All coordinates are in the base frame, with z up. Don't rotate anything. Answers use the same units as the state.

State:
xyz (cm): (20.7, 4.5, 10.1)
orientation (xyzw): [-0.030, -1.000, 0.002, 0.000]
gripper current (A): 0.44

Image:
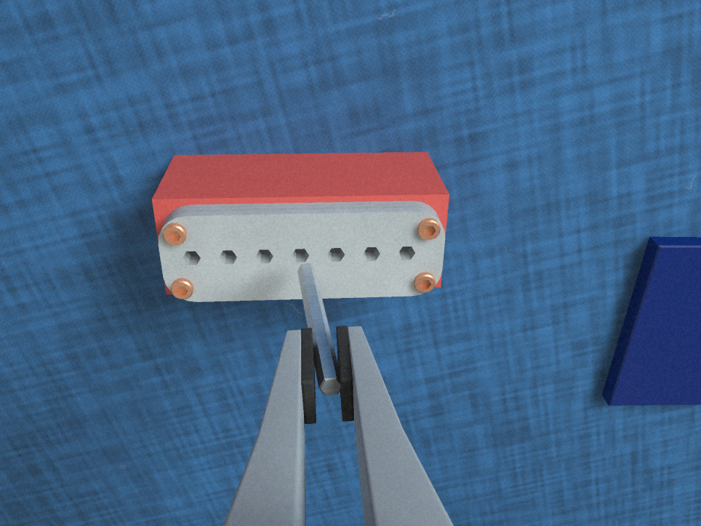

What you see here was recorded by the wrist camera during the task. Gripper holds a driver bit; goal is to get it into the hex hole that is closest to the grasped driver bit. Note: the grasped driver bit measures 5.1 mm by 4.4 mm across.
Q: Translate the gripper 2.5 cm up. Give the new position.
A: (20.7, 4.5, 12.6)
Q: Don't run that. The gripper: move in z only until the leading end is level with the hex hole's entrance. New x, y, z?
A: (20.7, 4.5, 8.9)
